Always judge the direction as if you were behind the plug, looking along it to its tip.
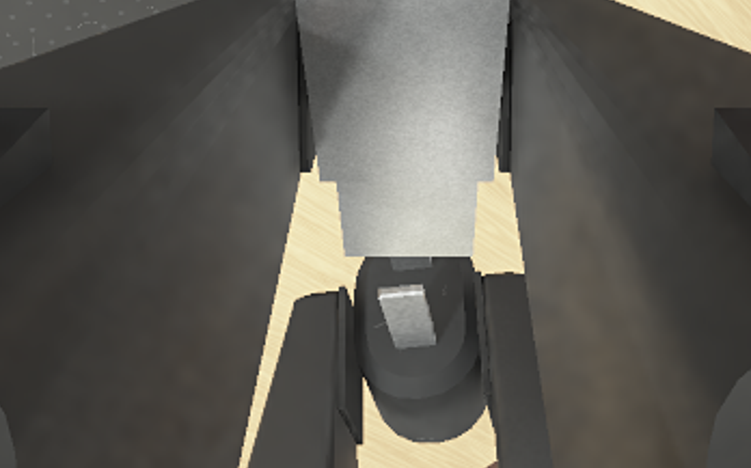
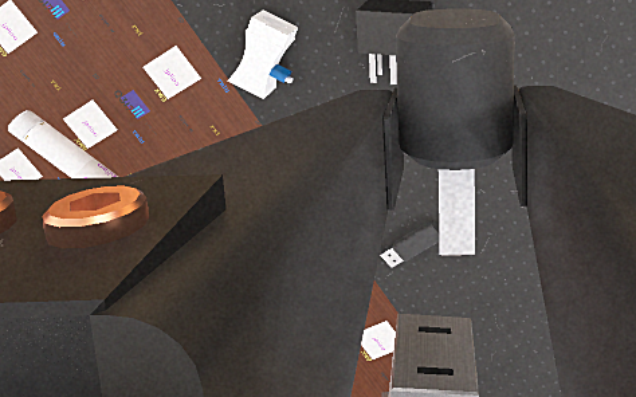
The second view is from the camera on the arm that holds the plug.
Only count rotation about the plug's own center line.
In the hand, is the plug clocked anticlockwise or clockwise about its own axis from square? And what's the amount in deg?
0°
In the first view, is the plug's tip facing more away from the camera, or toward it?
toward
